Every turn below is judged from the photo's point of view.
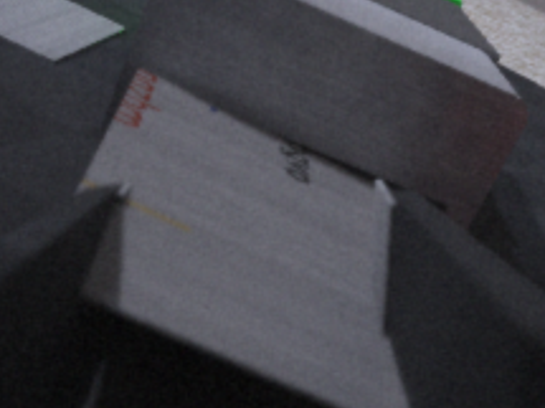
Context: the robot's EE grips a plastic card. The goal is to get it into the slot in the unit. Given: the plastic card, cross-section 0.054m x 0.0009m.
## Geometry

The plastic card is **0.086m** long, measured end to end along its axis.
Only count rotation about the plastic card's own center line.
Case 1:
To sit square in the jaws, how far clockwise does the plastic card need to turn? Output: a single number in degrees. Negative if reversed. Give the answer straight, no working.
-25
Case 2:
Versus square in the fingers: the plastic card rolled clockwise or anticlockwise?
Clockwise
